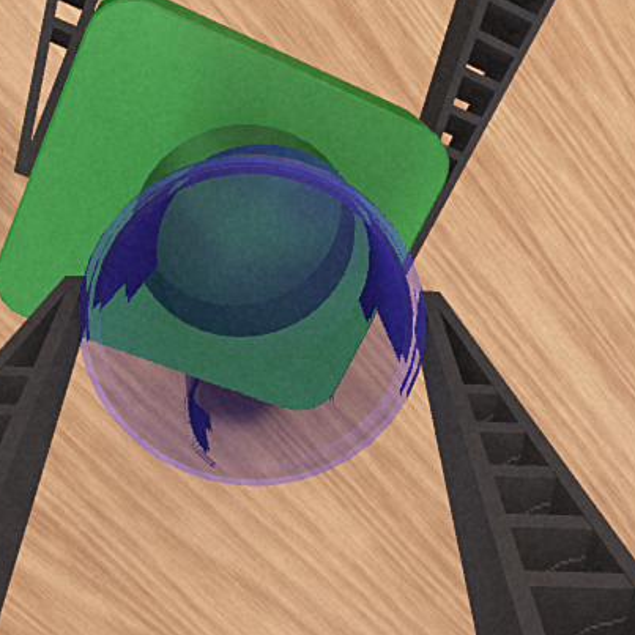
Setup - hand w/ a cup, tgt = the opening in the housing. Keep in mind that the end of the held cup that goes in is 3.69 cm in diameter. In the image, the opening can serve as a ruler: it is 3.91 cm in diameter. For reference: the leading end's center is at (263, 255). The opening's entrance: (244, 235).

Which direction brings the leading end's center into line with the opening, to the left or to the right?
left
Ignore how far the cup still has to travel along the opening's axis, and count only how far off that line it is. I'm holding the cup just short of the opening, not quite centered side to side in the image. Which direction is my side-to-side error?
Rightward.
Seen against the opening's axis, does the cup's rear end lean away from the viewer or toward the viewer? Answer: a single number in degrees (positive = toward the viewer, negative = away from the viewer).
7
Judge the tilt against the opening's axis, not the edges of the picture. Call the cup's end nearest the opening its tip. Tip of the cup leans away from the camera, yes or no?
Yes
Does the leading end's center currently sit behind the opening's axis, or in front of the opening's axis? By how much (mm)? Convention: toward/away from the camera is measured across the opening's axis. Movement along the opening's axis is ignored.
0.6 mm behind
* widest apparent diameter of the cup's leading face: 223 px
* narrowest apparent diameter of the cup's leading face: 214 px
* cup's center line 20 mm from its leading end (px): (257, 292)
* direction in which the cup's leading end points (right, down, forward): [0.00, -0.31, 0.95]
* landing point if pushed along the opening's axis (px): (257, 235)
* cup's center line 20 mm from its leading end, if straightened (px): (276, 302)
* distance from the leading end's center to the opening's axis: 2.2 mm
